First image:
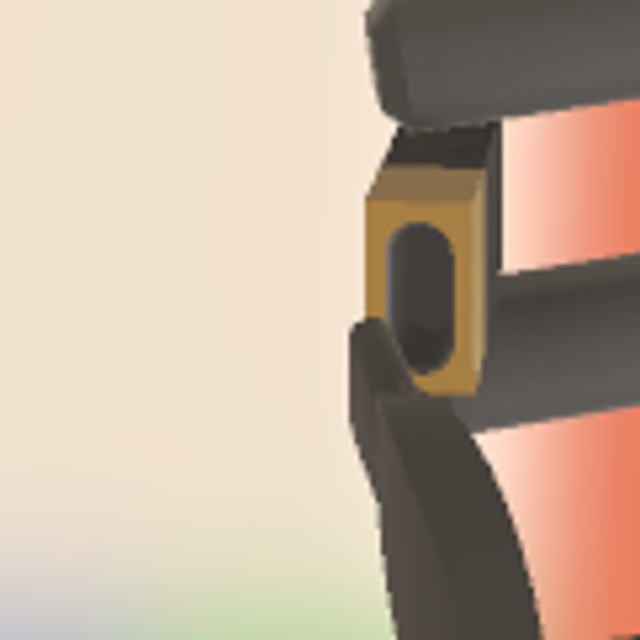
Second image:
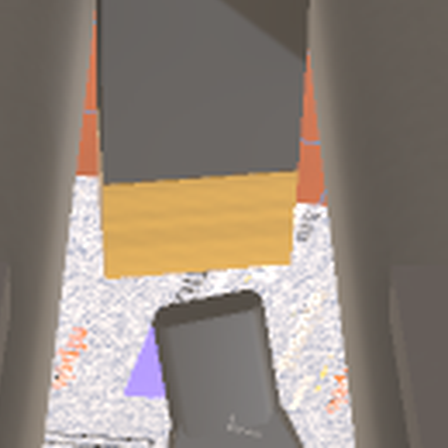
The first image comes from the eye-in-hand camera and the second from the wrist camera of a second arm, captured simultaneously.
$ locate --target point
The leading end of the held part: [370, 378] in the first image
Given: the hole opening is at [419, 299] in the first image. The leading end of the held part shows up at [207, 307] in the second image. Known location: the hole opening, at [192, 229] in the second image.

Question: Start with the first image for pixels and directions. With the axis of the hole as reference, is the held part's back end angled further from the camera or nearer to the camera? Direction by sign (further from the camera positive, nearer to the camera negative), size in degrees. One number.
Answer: +3

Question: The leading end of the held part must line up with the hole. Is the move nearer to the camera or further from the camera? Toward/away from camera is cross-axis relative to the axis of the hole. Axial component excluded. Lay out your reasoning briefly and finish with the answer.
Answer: The first image: tip at [370, 378], hole at [419, 299]
The second image: tip at [207, 307], hole at [192, 229]
Let g be the gap along the axis, d the offset away from the first image's camera, and s the offset to the right in the first image
s ≈ -1.4 mm
In the first image it looks 5.6 mm out along the axis: 0.31 g + 0.95 d + 0.01 s = 5.6
In the second image it looks 5.6 mm out along the axis: 0.64 g - 0.35 d + 0.69 s = 5.6
Solving: g = 11.4 mm, d = 2.2 mm
Answer: Nearer

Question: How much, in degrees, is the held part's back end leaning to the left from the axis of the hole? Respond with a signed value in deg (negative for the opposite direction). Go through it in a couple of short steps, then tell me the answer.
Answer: Tip at [370, 378]
20 mm back along its center line: [435, 544]
If it were straight, that would be at [327, 500]
The difference has a component of 116.4 px to the right
At about 18.47 px/mm, that's 116.4 / 18.47 = 6.3 mm
Its back end leans asin(6.3 / 20) = 18° that way, so its tip points to the left
Answer: -18

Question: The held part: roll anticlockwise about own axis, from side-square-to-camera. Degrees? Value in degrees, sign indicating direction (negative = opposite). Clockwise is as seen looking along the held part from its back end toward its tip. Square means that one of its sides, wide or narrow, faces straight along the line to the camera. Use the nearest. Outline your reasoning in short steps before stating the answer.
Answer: Across its tip, its midline runs from [349, 380] to [391, 376]
Square to the camera, that would run from [350, 386] to [390, 370]
So it's rolled about 18° clockwise
Answer: -18
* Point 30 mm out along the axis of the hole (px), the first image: [367, 463]
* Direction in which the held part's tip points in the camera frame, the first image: [-0.25, -0.41, 0.88]
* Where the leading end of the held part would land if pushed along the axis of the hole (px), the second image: [210, 205]
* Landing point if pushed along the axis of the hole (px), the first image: [390, 322]
